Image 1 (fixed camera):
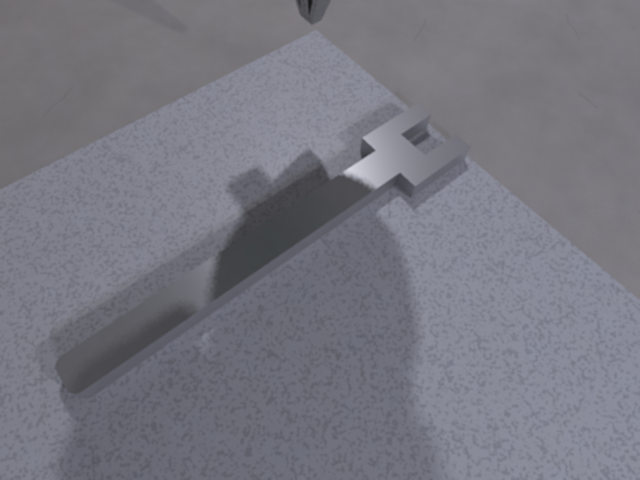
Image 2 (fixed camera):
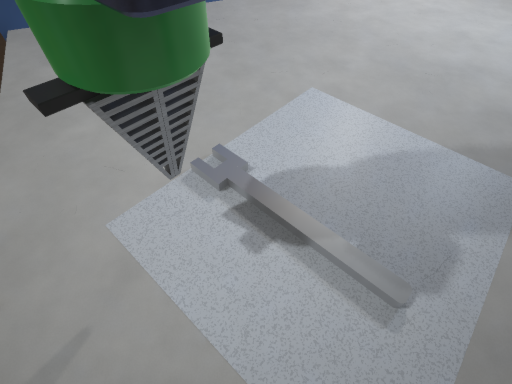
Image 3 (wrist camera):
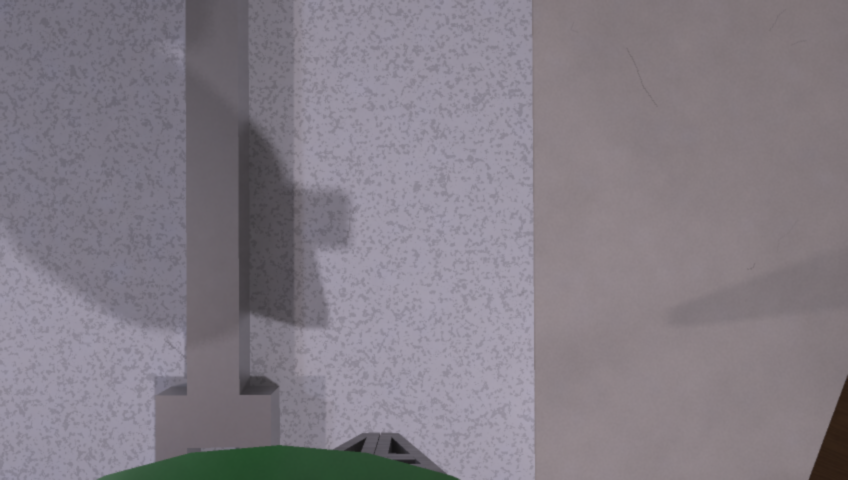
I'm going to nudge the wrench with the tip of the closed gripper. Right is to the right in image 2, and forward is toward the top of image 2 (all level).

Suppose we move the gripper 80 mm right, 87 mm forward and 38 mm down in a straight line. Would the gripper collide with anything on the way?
No
